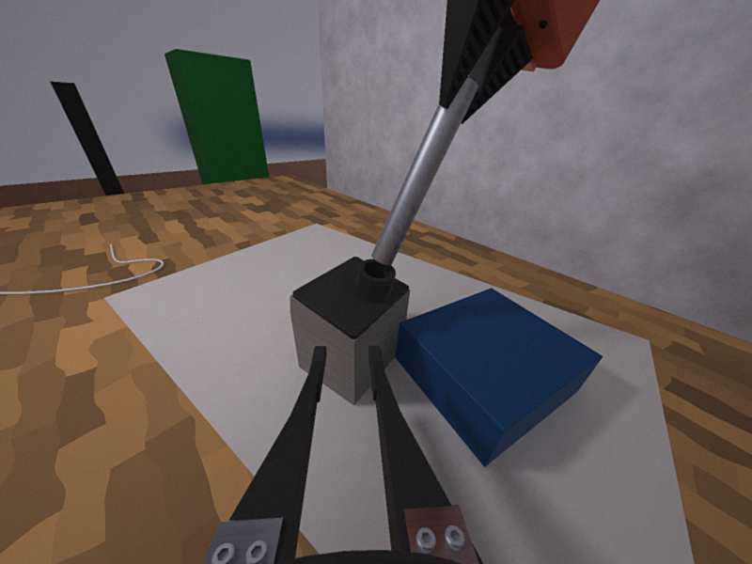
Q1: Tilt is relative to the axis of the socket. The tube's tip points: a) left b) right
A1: a
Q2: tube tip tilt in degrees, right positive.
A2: -12
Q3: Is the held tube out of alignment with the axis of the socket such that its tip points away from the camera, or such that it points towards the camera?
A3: towards
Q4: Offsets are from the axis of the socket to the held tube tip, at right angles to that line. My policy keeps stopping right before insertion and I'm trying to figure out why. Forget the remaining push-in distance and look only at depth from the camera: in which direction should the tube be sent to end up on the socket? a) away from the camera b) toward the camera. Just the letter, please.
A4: b
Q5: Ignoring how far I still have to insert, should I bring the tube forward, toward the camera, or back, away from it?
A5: I should bring it forward.
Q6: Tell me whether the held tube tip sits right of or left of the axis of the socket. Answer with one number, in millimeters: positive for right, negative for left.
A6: 1
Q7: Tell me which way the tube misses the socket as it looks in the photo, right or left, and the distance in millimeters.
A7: Right, 1 millimeter
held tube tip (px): [381, 259]
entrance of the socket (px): [377, 269]
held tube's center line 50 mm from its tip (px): [409, 199]
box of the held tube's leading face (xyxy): [371, 253, 391, 265]
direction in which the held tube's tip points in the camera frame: [-0.40, 0.84, 0.38]
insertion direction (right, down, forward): [-0.18, 0.77, 0.61]
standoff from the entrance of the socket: 4 mm
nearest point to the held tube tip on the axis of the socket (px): [378, 265]
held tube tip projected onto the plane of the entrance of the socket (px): [380, 263]
